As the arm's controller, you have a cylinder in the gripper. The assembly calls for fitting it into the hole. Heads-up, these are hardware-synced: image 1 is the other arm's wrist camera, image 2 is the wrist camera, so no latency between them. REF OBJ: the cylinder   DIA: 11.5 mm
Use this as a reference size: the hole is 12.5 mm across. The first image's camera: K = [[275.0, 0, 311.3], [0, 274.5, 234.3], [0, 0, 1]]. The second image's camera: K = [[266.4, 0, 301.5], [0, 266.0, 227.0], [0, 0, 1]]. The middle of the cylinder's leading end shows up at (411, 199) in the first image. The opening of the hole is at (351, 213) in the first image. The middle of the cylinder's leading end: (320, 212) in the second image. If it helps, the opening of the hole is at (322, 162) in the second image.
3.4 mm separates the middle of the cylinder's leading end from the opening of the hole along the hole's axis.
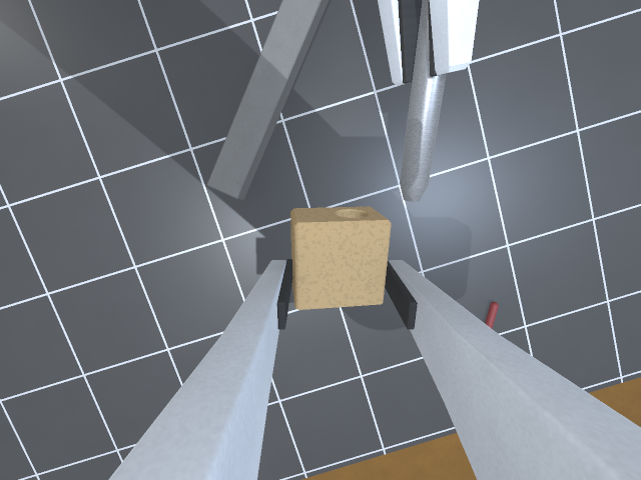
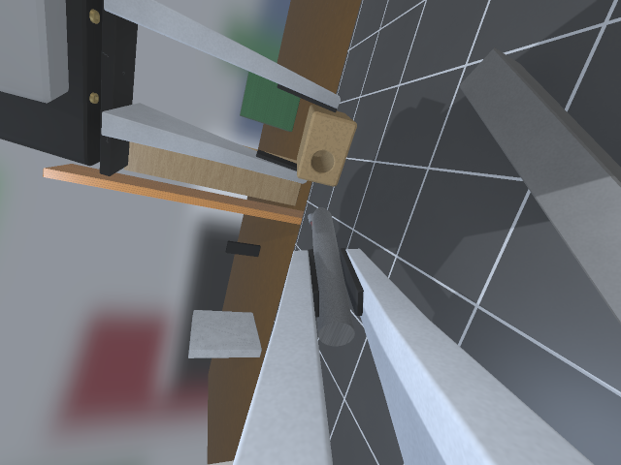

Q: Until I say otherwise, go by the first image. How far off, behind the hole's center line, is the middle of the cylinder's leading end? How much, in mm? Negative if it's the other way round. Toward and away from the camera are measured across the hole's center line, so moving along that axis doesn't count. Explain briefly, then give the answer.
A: The first image: leading end at (411, 199), hole at (351, 213)
The second image: leading end at (320, 212), hole at (322, 162)
Let g be the gap along the axis, d the offset away from the first image's camera, and s the offset to the right in the first image
s ≈ 23.4 mm
In the first image it looks 6.8 mm out along the axis: 0.97 g + 0.25 d - 0.03 s = 6.8
In the second image it looks 27.1 mm out along the axis: 0.3 g + 0.78 d + 0.56 s = 27.1
Solving: g = 3.5 mm, d = 16.6 mm
=> 16.6

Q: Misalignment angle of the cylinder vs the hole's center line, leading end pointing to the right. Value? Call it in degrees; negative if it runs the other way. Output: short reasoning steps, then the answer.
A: Leading end at (411, 199)
30 mm back along its center line: (422, 124)
If it were straight, that would be at (420, 124)
The difference has a component of 1.1 px to the right
At about 2.71 px/mm, that's 1.1 / 2.71 = 0.4 mm
Its rear end leans asin(0.4 / 30) = 1° that way, so its leading end points to the left
=> -1
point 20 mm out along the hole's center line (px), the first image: (354, 161)
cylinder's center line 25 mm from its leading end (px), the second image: (323, 234)
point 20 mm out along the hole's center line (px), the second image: (326, 174)
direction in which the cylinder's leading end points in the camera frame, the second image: [0.00, -0.51, 0.86]
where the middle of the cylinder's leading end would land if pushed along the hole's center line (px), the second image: (320, 209)
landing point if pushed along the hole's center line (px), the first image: (410, 207)
